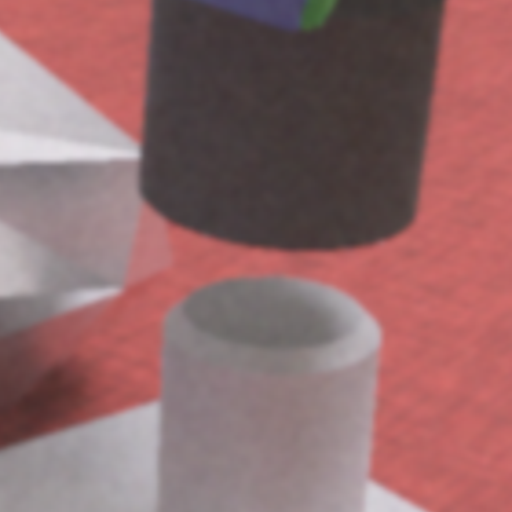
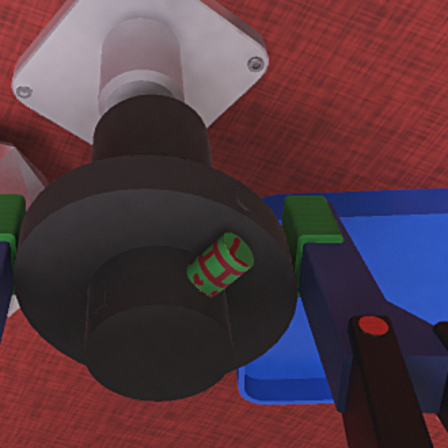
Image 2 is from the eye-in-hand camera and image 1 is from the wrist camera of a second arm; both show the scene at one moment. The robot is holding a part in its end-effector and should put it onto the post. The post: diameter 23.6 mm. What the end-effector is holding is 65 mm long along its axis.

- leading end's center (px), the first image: (277, 198)
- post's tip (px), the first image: (272, 310)
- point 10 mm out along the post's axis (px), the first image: (278, 223)
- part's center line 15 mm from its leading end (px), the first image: (292, 58)
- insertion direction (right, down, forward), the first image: [-0.04, 0.89, 0.46]
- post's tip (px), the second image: (141, 110)
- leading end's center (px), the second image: (150, 142)
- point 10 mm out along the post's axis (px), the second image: (142, 133)
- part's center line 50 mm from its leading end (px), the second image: (156, 292)
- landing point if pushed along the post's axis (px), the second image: (149, 110)
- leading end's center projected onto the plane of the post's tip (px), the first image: (269, 318)
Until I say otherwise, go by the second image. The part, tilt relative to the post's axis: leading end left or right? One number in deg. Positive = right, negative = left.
0
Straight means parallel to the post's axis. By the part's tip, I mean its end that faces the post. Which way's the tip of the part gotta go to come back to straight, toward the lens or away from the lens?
Toward
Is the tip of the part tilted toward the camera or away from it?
away
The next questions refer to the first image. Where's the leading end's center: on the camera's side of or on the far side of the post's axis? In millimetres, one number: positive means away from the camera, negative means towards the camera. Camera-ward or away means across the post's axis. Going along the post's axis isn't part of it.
-2
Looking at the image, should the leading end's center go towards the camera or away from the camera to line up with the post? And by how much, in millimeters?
away, 2 mm
